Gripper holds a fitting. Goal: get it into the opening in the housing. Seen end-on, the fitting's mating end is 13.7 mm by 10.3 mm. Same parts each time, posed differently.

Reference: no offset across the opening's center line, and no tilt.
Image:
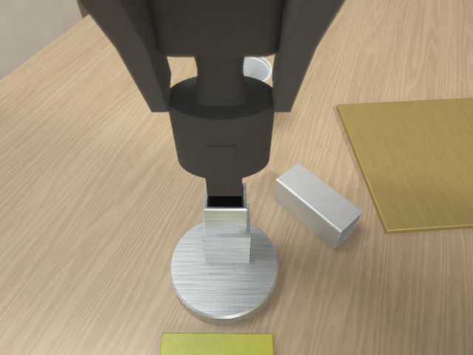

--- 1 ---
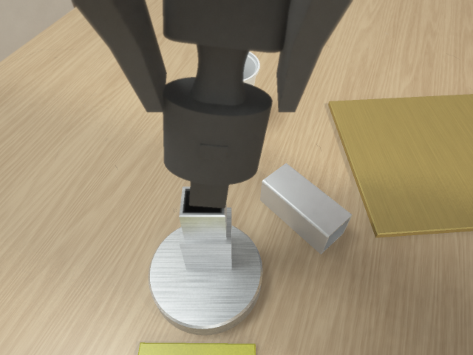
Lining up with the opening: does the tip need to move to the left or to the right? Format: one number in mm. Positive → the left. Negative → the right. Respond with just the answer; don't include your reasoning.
2.0
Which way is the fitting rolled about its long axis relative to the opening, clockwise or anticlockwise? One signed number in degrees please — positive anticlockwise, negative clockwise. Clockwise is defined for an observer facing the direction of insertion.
0
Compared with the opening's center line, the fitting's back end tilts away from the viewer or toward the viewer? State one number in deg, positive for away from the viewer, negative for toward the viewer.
8
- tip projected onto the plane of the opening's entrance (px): (208, 200)

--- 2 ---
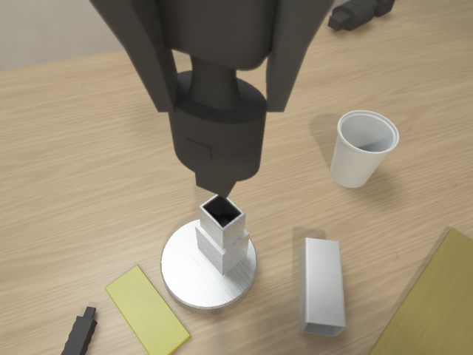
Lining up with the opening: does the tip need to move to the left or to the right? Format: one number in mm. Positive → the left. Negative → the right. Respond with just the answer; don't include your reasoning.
-1.8
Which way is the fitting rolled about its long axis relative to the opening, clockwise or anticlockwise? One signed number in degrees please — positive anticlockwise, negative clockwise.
22
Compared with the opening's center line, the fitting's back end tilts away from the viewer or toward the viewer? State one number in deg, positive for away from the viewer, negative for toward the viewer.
0
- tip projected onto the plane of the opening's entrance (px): (218, 215)

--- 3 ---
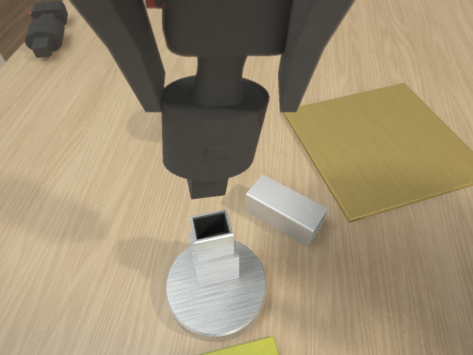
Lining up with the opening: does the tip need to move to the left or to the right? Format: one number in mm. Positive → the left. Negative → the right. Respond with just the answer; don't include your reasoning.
-0.3
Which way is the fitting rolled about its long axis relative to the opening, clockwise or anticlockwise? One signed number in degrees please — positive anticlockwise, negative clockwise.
1
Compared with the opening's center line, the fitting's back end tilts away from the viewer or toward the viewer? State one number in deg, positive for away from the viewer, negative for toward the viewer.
1
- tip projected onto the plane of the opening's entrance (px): (209, 220)

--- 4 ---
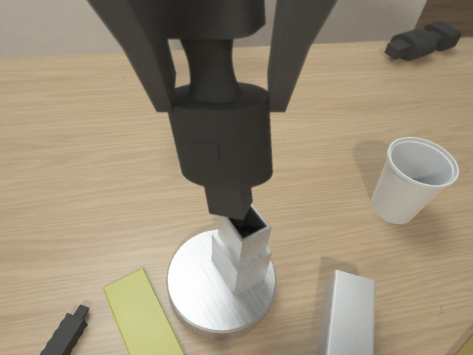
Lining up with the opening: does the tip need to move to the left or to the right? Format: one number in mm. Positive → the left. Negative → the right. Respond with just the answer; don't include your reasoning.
-5.7
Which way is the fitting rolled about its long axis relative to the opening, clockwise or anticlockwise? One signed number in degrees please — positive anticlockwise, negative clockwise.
37
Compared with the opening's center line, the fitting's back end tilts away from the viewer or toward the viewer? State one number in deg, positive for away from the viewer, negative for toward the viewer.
13
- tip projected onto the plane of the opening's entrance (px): (230, 224)

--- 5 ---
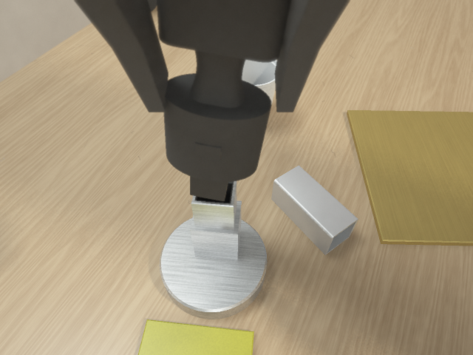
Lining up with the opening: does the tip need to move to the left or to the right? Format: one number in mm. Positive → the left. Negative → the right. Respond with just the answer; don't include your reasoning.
-2.0
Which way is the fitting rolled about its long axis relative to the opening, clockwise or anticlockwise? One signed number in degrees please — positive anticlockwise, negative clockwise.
-3
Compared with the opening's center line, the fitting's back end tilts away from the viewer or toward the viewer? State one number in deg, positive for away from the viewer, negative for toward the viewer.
1
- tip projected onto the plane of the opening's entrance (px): (210, 199)
